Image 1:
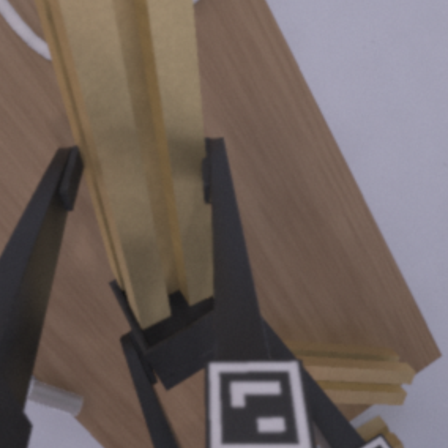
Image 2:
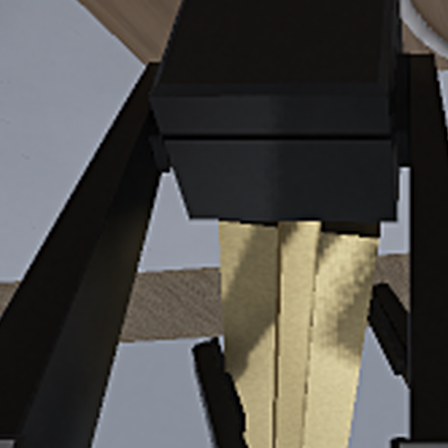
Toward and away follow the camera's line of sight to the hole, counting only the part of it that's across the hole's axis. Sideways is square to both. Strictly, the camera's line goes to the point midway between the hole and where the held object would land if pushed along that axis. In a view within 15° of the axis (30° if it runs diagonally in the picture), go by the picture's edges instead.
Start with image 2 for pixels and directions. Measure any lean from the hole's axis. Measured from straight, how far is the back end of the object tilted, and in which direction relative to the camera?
2°, away from the camera
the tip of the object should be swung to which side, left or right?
left
